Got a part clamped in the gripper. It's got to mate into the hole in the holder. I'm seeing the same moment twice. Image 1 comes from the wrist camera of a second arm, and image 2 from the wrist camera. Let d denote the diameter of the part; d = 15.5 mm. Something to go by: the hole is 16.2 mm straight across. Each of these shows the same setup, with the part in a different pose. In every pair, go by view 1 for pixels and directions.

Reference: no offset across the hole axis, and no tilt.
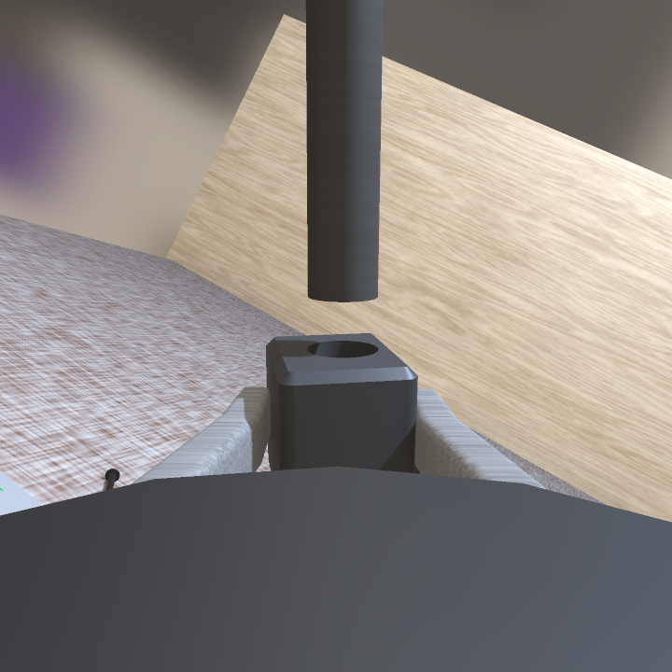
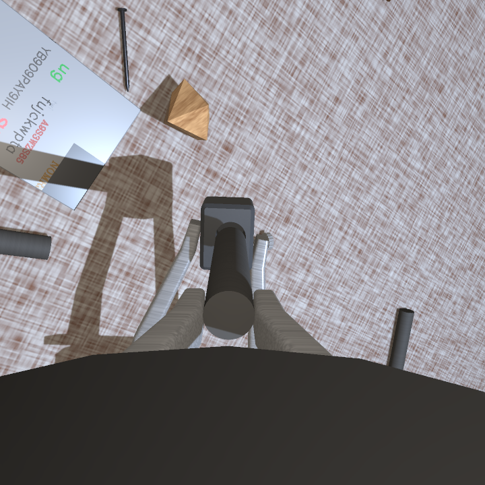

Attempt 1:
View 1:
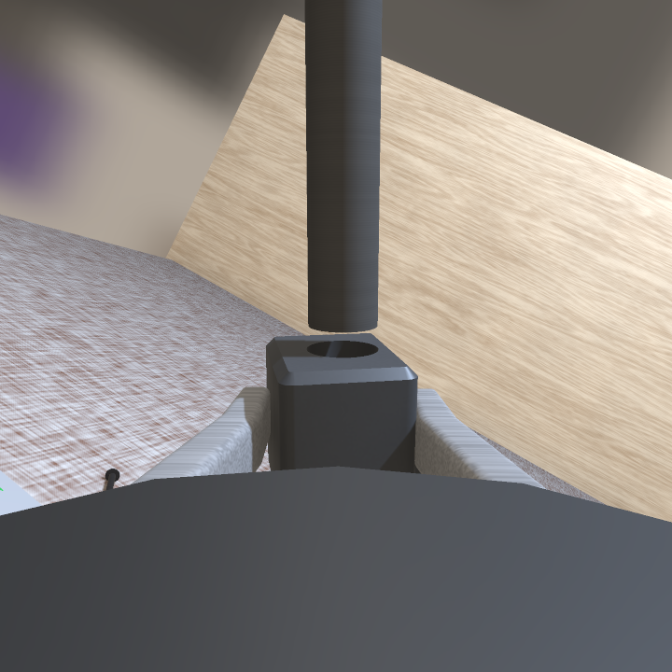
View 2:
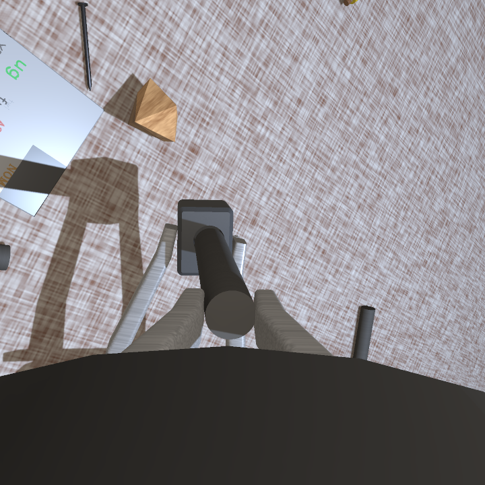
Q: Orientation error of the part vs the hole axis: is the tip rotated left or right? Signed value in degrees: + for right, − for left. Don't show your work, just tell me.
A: 0
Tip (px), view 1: (342, 325)
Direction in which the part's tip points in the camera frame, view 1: [0.00, 0.98, 0.22]

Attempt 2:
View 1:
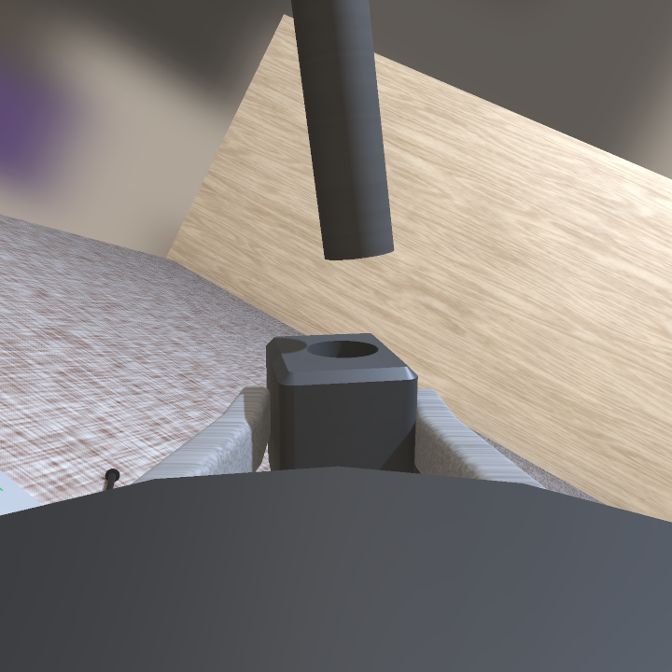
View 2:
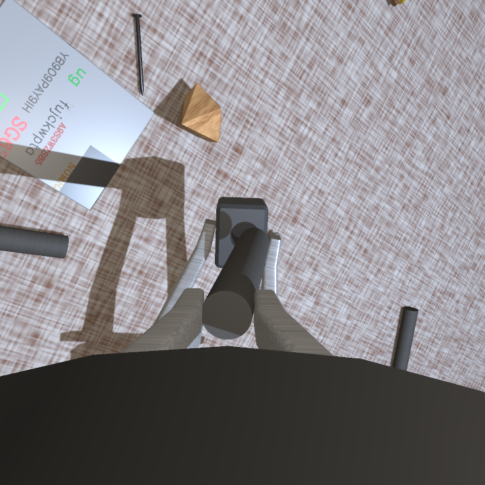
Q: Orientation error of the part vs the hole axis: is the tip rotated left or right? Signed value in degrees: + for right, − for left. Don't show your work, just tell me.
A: 7
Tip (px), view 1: (359, 254)
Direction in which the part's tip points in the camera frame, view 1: [0.12, 0.96, 0.24]

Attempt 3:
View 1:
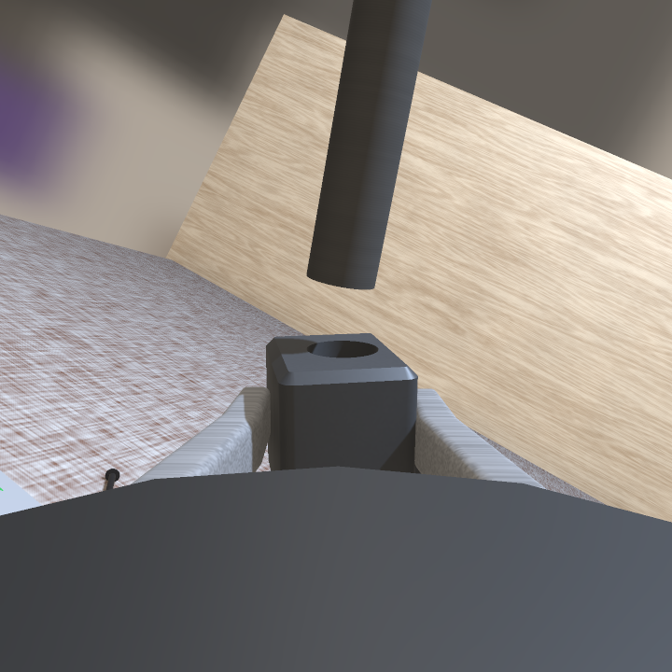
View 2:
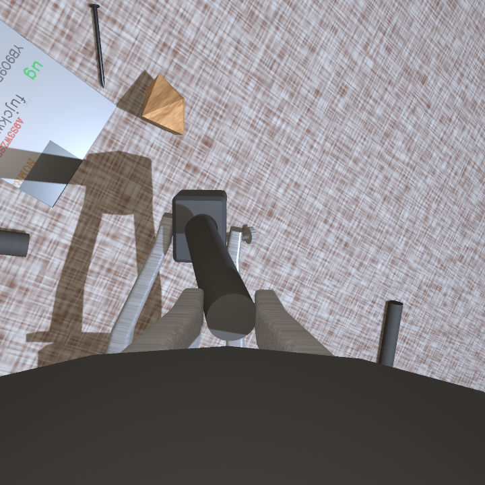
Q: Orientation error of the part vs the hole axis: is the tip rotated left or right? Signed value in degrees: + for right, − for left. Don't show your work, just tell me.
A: -10
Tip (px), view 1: (340, 281)
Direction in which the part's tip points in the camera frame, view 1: [-0.18, 0.95, 0.25]
